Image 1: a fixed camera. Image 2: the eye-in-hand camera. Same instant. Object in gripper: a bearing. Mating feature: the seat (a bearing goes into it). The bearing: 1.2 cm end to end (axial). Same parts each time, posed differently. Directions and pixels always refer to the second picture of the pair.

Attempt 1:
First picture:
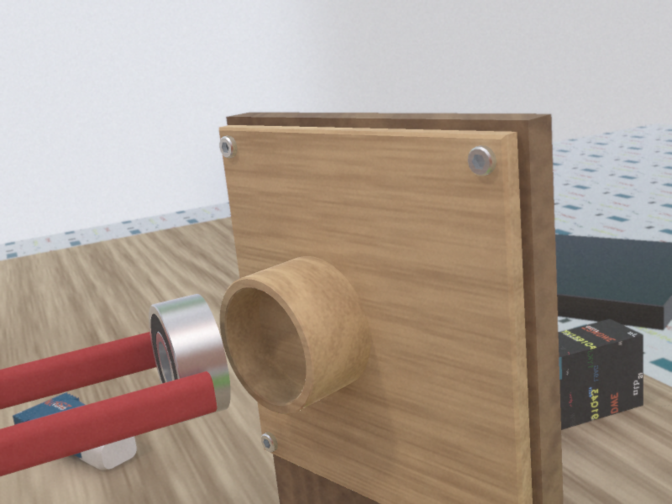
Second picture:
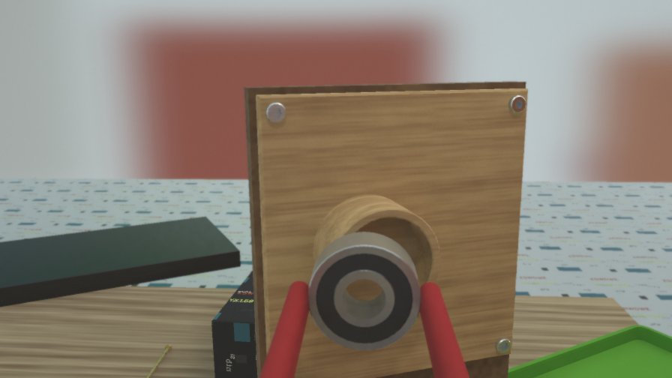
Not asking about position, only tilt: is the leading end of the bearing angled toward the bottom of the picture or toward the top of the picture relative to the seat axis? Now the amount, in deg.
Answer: 1° up
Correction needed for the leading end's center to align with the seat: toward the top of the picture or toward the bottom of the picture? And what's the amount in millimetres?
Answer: 1 mm up

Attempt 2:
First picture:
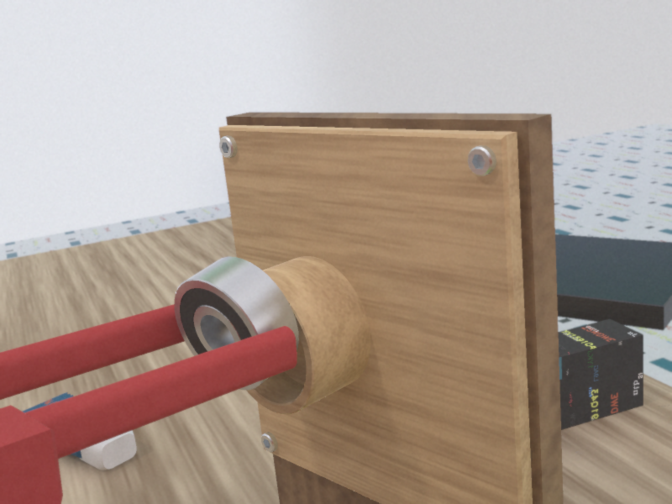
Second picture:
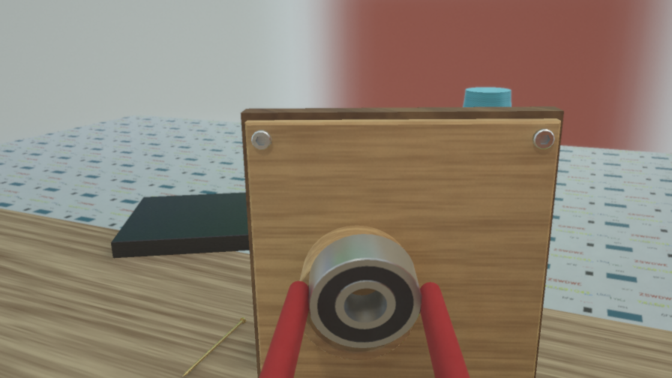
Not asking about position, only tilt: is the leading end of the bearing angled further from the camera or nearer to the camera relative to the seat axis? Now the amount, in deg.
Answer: 10° nearer
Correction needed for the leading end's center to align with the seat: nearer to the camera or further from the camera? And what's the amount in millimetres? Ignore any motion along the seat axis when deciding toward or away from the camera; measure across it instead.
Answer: 12 mm further
